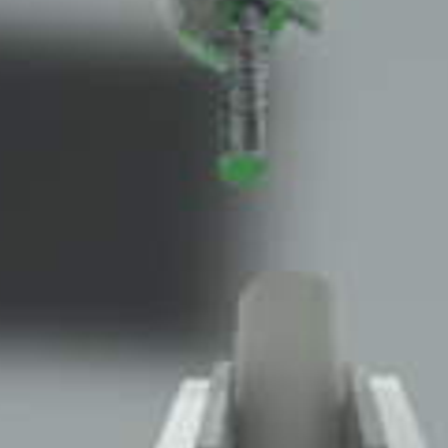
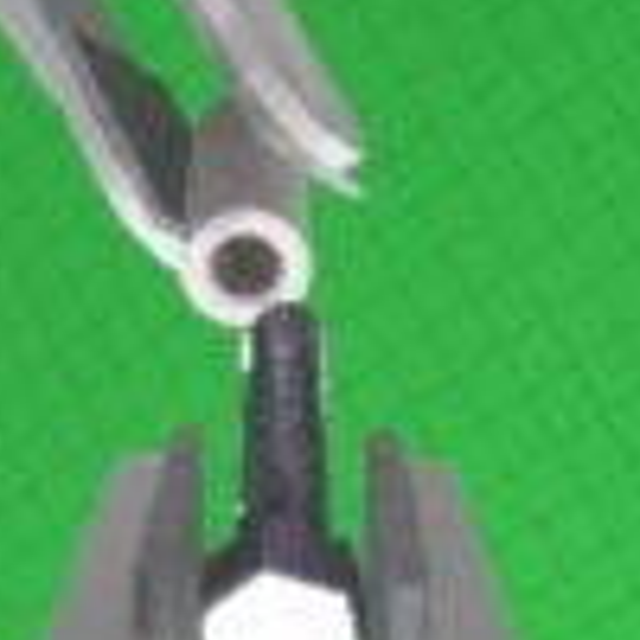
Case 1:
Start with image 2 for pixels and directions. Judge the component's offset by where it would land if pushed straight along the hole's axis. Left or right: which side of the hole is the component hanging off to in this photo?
right
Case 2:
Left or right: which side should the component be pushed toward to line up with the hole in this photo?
left
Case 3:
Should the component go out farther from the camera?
Yes
